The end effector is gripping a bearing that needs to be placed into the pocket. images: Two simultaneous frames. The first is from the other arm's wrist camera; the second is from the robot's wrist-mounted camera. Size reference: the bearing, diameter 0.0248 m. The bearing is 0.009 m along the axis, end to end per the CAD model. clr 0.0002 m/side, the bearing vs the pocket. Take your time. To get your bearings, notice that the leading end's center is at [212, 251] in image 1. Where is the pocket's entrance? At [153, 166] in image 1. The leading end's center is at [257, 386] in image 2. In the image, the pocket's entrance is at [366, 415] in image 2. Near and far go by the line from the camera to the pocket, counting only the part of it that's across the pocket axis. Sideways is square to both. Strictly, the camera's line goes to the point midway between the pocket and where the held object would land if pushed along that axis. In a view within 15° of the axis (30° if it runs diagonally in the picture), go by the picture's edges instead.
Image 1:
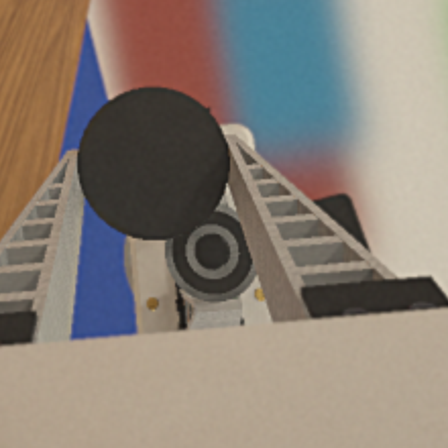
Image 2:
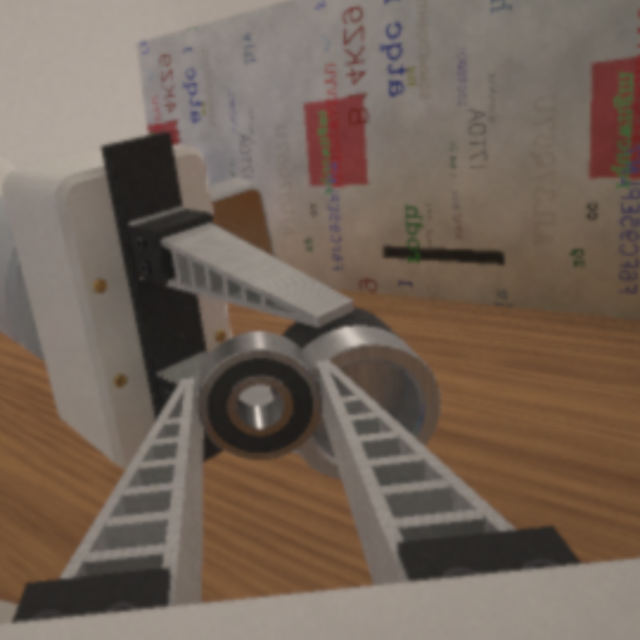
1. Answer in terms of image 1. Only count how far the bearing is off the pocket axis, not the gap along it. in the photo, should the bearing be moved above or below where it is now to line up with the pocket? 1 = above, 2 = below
1
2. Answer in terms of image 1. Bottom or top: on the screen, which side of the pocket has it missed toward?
bottom
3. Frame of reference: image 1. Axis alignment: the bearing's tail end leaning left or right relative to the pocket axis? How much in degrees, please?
right, 2.1°
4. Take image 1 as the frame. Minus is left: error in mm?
15.1 mm
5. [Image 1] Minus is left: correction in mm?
-15.1 mm
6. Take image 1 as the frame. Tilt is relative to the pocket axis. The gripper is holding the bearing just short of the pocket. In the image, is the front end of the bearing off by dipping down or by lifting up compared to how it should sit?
up
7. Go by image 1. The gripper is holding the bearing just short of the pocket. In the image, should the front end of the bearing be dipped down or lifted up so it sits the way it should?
down
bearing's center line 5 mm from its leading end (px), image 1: [211, 251]
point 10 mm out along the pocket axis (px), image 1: [153, 167]
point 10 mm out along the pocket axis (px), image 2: [382, 439]
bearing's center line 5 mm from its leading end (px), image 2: [258, 397]
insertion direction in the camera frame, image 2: [-0.09, -0.31, 0.95]
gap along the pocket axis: 1.6 mm
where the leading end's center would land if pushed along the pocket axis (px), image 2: [255, 382]
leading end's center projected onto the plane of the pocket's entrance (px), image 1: [212, 252]
